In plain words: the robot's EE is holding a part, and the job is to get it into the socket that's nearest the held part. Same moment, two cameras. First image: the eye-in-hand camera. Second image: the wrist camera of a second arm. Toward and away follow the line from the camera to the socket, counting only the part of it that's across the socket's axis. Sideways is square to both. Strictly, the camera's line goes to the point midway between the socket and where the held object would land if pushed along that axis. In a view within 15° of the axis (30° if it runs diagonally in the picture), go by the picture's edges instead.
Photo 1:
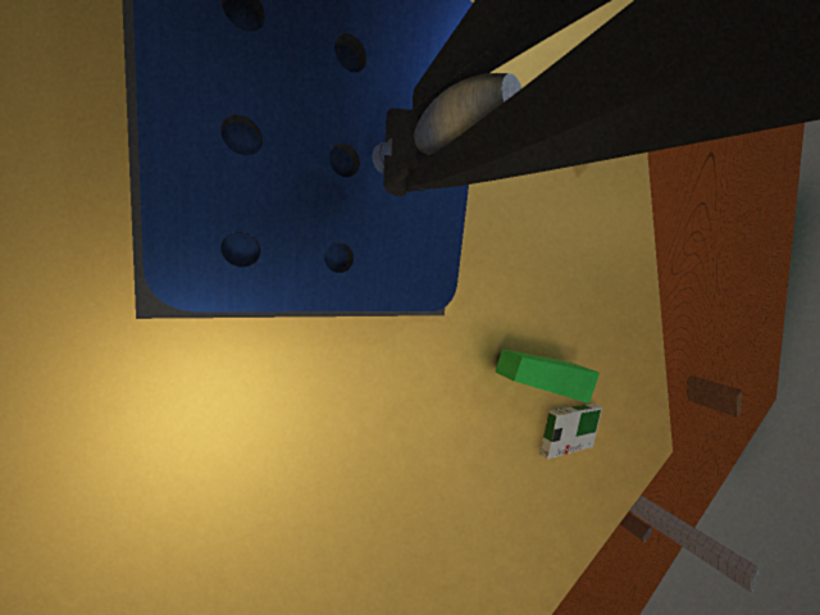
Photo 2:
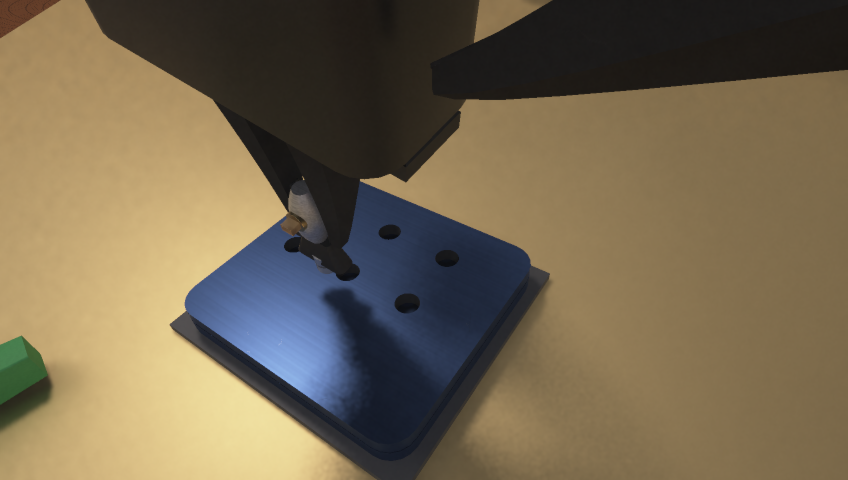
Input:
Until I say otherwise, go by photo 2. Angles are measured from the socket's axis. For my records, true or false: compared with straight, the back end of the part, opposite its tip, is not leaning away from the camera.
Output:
True

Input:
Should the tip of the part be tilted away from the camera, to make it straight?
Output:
No

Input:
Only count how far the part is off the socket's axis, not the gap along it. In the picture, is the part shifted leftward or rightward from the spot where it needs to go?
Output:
It's shifted leftward.

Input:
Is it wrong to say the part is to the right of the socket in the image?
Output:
Yes

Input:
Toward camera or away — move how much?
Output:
5.2 mm away from the camera.

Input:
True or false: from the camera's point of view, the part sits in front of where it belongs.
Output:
True

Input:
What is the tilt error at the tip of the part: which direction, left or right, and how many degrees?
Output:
Right, 3°

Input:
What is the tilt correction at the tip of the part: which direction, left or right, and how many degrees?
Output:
Left, 3°

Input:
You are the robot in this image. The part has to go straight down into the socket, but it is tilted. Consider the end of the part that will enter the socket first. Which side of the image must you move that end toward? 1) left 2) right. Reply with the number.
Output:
1
